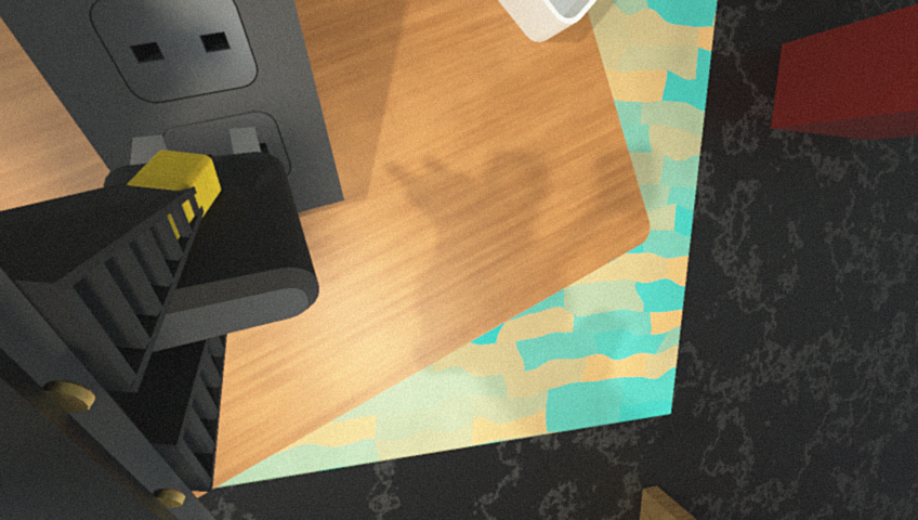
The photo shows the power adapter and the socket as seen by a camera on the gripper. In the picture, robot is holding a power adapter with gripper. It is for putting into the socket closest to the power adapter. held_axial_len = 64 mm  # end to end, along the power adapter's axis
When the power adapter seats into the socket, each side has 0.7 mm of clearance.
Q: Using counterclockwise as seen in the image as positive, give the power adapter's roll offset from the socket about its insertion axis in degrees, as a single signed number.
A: -8
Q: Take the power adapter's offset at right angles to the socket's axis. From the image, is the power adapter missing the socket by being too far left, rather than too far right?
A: No
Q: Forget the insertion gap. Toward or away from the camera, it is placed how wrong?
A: Too much toward the camera
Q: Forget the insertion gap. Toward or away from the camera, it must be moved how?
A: Away from the camera
